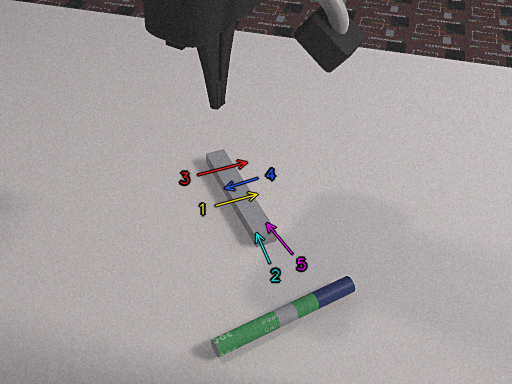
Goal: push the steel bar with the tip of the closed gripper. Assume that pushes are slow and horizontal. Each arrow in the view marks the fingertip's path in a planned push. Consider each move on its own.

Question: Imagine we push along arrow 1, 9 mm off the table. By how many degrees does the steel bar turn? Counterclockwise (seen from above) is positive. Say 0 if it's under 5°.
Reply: 26

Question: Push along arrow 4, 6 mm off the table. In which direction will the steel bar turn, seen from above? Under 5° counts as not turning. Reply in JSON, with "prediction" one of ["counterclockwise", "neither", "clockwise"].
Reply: {"prediction": "counterclockwise"}
